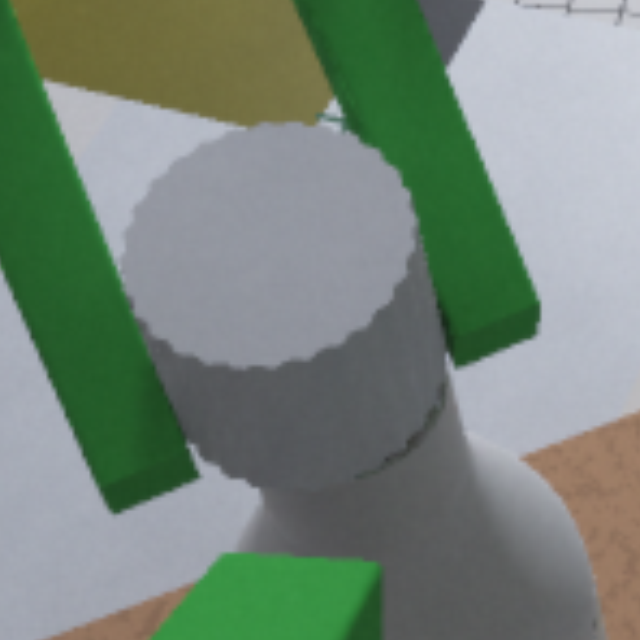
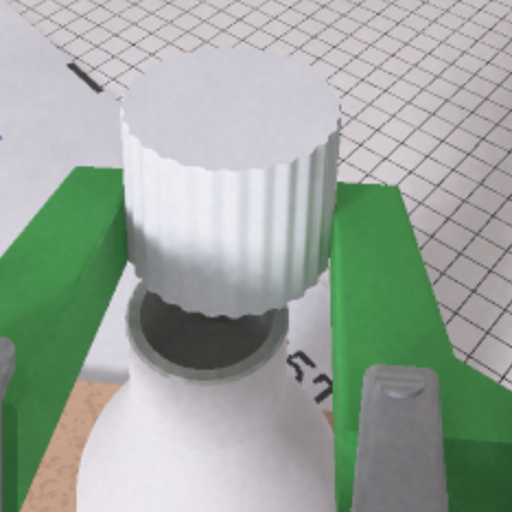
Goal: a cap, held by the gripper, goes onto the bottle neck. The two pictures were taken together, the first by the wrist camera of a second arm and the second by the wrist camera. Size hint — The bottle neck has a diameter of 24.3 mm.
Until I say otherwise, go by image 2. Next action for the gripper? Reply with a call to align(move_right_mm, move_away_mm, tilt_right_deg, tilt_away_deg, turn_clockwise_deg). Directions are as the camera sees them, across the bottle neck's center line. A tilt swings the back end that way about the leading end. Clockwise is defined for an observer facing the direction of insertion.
align(-3.5, -3.9, -1, -5, 0)
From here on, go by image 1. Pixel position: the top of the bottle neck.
[340, 389]
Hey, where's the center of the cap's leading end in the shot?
[309, 368]
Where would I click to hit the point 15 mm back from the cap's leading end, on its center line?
[284, 290]
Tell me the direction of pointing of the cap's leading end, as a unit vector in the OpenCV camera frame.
[0.05, 0.61, 0.79]
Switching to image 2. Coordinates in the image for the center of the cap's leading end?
[229, 240]
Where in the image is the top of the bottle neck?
[207, 311]
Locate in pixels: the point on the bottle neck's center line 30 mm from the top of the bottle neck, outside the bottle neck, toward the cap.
[203, 160]
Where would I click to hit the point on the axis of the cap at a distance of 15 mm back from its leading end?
[230, 157]
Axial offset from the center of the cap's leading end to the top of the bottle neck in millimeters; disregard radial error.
10.7 mm
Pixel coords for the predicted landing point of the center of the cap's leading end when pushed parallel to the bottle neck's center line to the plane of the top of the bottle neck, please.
[229, 290]
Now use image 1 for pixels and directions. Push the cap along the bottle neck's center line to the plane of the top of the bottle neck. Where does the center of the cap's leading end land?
[328, 427]
